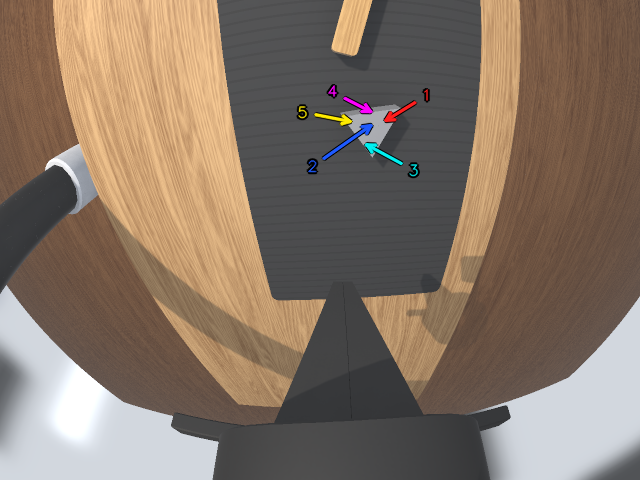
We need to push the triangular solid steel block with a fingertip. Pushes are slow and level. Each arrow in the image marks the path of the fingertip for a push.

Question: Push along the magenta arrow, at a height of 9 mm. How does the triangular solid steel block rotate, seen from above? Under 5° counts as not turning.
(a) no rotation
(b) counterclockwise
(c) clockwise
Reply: c
